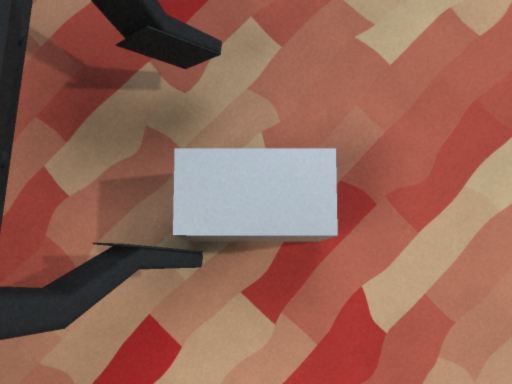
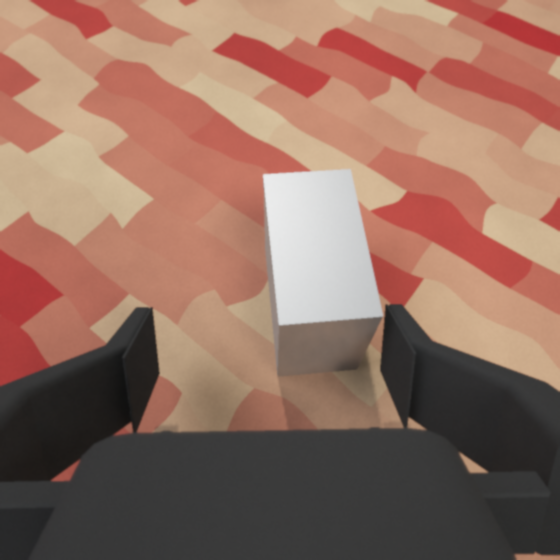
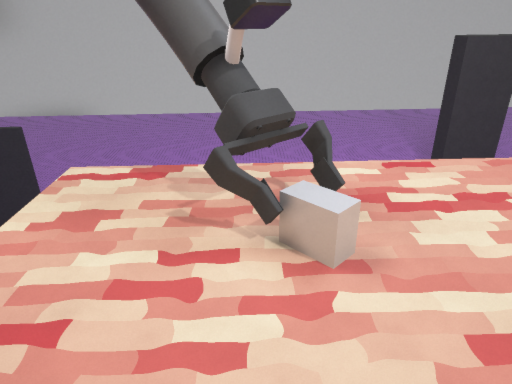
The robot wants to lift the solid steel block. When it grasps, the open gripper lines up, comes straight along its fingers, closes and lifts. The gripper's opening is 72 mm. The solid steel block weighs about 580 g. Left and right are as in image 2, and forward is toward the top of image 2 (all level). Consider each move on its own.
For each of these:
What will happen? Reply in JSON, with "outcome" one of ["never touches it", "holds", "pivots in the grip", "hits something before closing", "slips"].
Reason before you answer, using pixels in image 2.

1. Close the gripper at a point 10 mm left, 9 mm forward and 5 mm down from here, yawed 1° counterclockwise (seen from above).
Open fingertips: [131, 323] and [345, 316]
Their height above the table: 21 mm
Way in: a finger hits the solid steel block at [363, 317].
Answer: {"outcome": "hits something before closing"}

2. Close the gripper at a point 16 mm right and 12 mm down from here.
Open fingertips: [211, 355] and [421, 352]
Their height above the table: 13 mm
Way in: clear.
The fingers overlap it by 14 mm from their tips.
Width at the pads: 29 mm
Once gripped, the pads press on it head-on.
Weight: about 580 g
Center of mass: [312, 276]
The pads can hold that.
Answer: {"outcome": "holds"}

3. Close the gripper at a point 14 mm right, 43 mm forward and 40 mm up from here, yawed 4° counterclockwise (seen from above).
Open fingertips: [194, 155] and [442, 142]
Their height above the table: 66 mm
Way in: clear.
Between the pads: nothing. They close 14 mm to the side of it.
Answer: {"outcome": "never touches it"}
